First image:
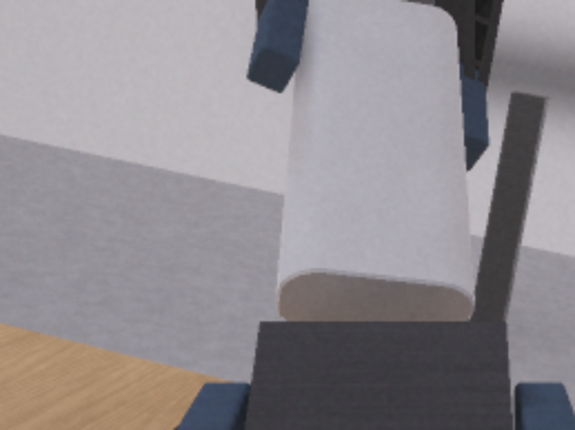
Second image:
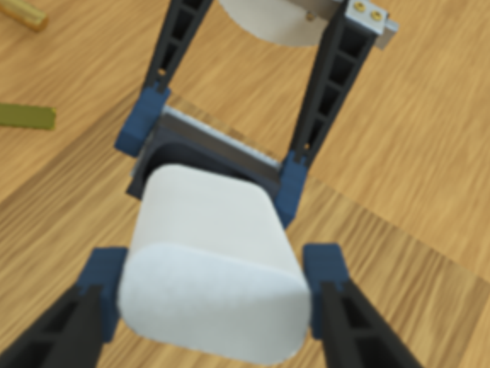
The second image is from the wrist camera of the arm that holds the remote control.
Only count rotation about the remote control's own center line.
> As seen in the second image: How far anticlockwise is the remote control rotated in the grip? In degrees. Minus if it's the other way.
-16
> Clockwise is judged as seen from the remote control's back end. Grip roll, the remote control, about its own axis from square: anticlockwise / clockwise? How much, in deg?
Clockwise, 16°
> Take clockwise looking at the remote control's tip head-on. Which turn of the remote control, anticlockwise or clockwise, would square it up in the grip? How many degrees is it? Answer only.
Clockwise, 16°
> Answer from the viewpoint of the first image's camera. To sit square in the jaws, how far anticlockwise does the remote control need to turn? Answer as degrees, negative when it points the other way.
-16
